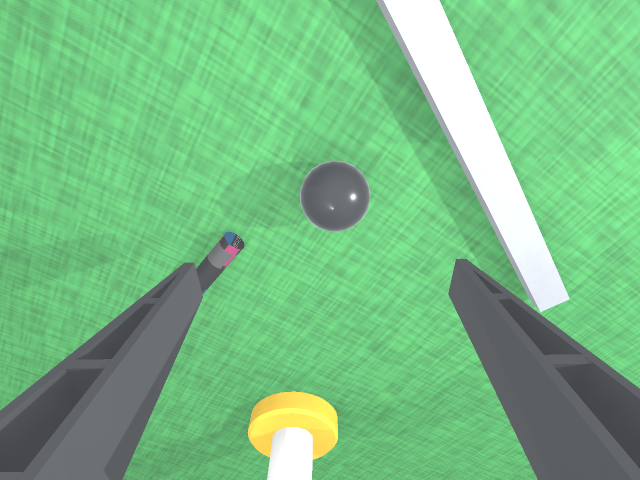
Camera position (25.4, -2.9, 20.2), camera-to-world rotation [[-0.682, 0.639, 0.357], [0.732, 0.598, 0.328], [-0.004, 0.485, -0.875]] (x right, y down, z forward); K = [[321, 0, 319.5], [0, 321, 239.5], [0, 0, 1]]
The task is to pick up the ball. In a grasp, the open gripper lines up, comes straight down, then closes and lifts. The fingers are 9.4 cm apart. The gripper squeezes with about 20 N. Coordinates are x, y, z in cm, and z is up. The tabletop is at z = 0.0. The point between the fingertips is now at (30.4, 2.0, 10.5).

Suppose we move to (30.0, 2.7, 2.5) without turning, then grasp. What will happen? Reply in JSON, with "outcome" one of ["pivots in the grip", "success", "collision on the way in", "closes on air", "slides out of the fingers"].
{"outcome": "success"}
